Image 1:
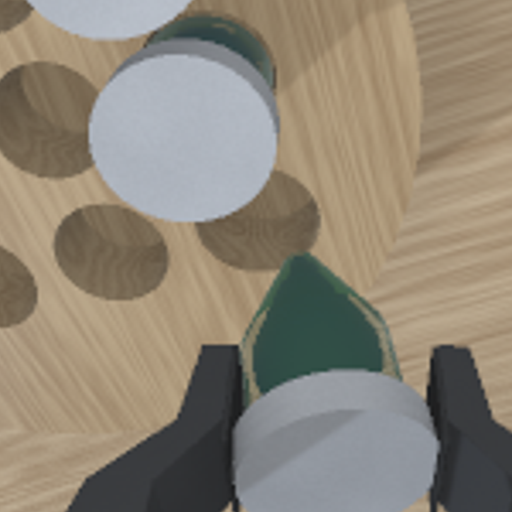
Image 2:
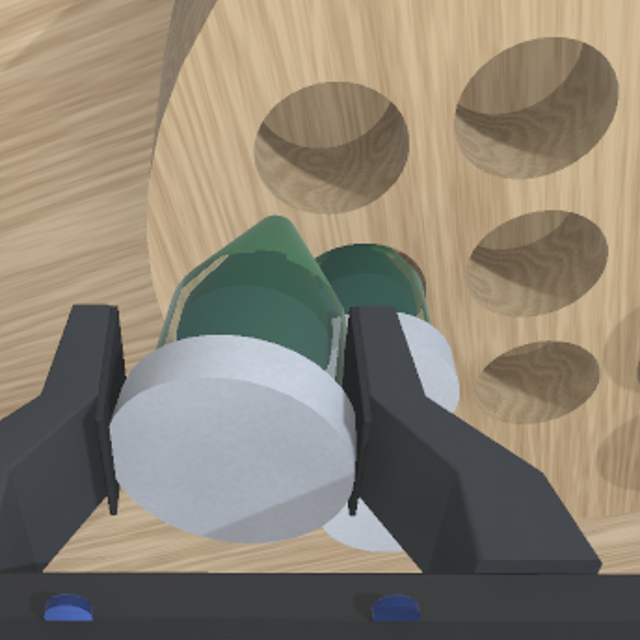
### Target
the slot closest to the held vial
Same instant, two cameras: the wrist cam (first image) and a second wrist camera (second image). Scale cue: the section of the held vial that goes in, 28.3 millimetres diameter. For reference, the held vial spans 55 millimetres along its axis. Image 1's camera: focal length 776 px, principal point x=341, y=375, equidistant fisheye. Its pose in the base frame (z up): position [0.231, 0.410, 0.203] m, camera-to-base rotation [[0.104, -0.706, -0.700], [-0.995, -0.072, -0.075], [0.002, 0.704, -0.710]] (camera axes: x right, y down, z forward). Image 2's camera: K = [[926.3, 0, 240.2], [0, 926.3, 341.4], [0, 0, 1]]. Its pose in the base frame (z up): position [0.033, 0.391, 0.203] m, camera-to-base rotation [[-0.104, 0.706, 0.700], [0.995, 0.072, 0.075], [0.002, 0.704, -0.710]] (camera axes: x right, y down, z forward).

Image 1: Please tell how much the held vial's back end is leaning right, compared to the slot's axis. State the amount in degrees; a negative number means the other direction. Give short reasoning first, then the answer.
Tip at x=300, y=264
50 mm back along its center line: x=334, y=454
If it were straight, that would be at x=289, y=448
The difference has a component of 46.6 px right
At about 6.07 px/mm, that's 46.6 / 6.07 = 7.7 mm
Its back end leans asin(7.7 / 50) = 9° that way, so its tip points left
Answer: 9

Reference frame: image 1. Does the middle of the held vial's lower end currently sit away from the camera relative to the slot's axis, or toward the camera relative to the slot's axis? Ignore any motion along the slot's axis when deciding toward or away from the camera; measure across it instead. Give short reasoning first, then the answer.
Image 1: tip at x=300, y=264, slot at x=257, y=221
Image 2: tip at x=276, y=231, slot at x=331, y=151
Let g be the gap along the axis, d the offset away from image 1's camera, and s the offset to the right in image 1
s ≈ 10.6 mm
In image 1 it looks 7.6 mm out along the axis: 0.56 g + 0.83 d - 0.04 s = 7.6
In image 2 it looks 12.4 mm out along the axis: 0.55 g - 0.79 d - 0.26 s = 12.4
Solving: g = 21.0 mm, d = -4.5 mm
Answer: toward

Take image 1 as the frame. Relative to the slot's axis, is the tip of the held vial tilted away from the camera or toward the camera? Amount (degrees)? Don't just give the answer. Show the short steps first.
If it were straight, the held vial would be seen about 37° from end-on
It's seen about 39° from end-on
Its back end leans 39 - 37 = 2° away from the camera, so its tip points toward the camera
Answer: toward, 2°
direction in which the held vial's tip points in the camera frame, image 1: [-0.15, -0.72, 0.67]
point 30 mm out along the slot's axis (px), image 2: x=344, y=250
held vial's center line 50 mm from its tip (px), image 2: x=233, y=440
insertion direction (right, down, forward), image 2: [0.00, -0.70, 0.71]
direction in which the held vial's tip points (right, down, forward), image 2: [0.15, -0.67, 0.73]
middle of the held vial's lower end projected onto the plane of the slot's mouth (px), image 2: x=273, y=164
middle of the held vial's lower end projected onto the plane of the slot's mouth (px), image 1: x=303, y=210
